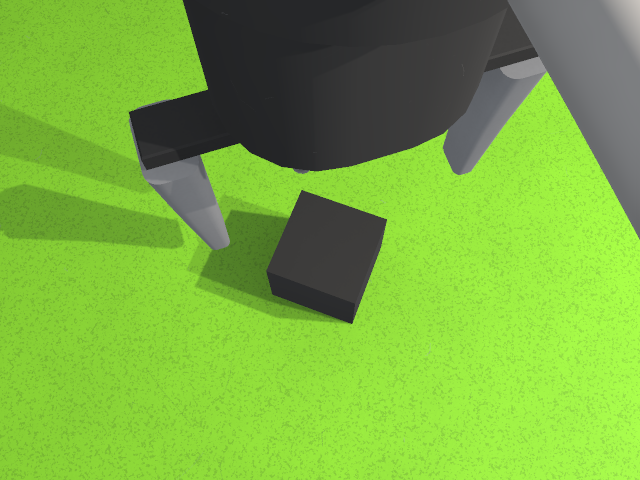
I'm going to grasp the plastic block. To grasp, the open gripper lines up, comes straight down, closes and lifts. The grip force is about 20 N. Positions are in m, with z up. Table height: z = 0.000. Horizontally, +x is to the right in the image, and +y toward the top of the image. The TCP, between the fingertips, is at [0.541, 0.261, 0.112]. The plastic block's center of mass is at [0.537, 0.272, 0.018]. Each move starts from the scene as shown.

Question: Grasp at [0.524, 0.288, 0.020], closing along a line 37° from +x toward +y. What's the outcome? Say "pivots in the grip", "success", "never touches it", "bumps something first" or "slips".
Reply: slips

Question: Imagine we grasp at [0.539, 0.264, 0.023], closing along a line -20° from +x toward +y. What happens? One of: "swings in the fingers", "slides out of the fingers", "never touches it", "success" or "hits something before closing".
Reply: success

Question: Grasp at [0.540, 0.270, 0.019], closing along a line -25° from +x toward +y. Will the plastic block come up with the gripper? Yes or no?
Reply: Yes

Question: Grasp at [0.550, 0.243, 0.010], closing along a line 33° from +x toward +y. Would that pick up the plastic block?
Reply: No.

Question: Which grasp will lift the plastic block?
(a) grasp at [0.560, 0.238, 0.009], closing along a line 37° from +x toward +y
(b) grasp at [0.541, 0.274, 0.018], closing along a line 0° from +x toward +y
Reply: (b)

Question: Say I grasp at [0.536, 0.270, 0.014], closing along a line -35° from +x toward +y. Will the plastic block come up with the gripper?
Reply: Yes.

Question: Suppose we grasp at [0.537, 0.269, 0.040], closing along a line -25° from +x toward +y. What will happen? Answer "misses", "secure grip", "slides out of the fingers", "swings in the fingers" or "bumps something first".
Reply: misses

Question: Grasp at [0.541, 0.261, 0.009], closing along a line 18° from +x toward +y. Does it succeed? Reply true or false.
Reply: false

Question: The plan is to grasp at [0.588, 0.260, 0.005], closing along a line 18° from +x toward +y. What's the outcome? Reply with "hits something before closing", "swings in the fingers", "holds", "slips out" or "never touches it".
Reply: hits something before closing

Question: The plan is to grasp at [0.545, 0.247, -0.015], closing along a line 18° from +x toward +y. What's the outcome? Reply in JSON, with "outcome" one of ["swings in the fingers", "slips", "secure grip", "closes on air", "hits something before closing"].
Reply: {"outcome": "hits something before closing"}

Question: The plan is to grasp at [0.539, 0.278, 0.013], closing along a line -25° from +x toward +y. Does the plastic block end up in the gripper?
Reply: Yes.

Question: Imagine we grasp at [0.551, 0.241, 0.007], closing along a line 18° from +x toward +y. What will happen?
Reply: A finger catches its edge, and pushes it aside.

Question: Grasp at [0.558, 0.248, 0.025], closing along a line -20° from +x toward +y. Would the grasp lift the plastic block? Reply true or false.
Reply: false

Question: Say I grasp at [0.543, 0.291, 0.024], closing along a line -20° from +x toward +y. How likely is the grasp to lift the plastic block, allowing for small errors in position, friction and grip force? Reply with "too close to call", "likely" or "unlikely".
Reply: likely
